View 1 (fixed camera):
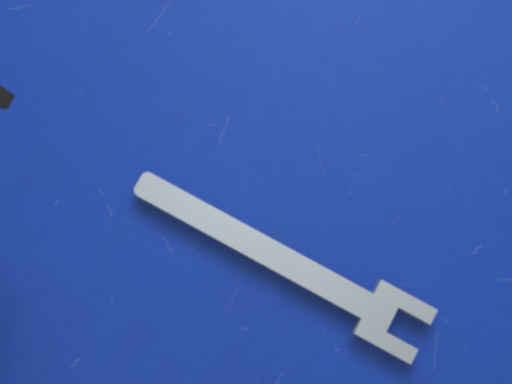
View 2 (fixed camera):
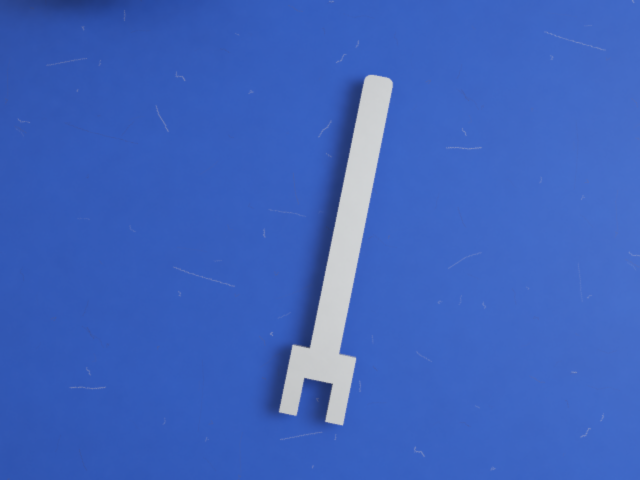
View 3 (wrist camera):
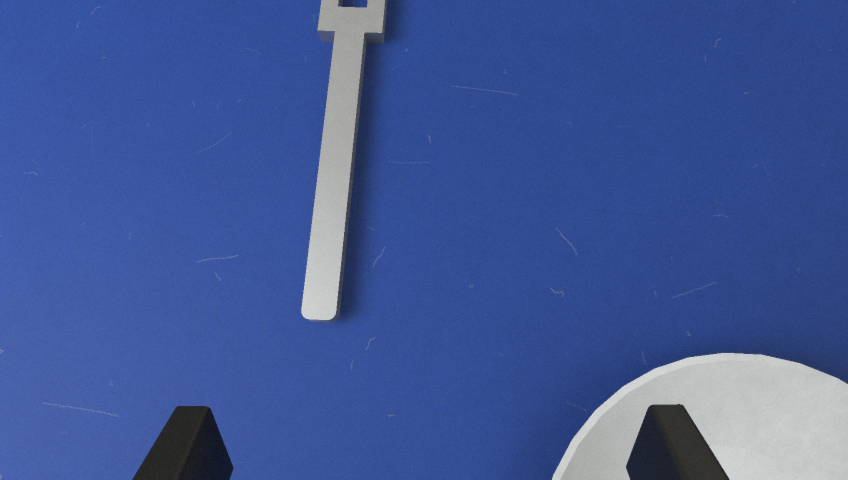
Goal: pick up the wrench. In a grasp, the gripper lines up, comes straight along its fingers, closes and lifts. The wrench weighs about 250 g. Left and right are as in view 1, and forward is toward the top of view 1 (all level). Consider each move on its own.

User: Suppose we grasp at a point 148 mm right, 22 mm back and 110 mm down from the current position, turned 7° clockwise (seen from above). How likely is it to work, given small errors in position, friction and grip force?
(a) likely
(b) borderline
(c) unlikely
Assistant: a

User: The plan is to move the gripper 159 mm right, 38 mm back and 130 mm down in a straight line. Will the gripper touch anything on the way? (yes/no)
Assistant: yes

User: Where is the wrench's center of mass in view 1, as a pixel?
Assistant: (291, 265)

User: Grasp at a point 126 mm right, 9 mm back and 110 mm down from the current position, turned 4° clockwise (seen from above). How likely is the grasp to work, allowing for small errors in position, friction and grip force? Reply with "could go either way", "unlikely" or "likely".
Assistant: could go either way
